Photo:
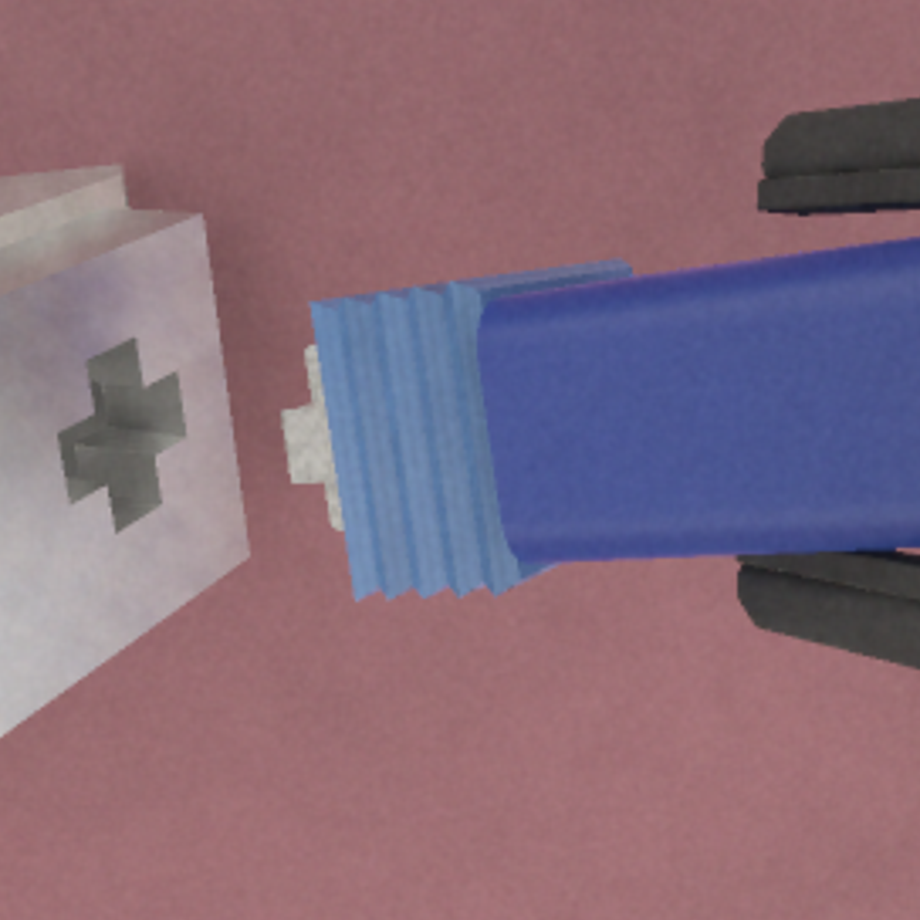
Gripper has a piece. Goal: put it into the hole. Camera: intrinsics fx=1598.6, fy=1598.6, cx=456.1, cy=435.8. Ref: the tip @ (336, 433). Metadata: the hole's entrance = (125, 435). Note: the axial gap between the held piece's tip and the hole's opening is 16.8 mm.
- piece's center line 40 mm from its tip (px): (848, 384)
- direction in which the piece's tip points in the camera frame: [-0.86, 0.08, 0.50]
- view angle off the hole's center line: 50°
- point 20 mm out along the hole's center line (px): (337, 466)
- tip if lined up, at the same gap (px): (301, 461)
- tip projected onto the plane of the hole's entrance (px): (164, 410)
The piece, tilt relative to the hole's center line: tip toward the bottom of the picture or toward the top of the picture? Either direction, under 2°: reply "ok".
down
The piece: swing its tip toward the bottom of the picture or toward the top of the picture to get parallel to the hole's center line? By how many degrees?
up, 11°
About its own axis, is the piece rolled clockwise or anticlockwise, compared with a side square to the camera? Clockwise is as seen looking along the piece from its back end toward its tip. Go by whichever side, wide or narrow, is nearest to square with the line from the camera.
anticlockwise
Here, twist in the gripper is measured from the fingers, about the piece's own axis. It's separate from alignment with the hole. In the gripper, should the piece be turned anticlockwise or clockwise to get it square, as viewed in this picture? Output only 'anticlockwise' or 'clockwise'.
clockwise
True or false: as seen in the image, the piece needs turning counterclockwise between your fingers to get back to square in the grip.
False
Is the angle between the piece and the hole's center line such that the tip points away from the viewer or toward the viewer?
away
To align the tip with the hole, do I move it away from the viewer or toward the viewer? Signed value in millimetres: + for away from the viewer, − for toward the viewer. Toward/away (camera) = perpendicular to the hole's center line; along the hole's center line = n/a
-4.4
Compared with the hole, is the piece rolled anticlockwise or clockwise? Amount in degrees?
clockwise, 13°
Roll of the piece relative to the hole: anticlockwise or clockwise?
clockwise
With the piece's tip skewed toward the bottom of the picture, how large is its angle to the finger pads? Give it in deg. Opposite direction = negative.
9
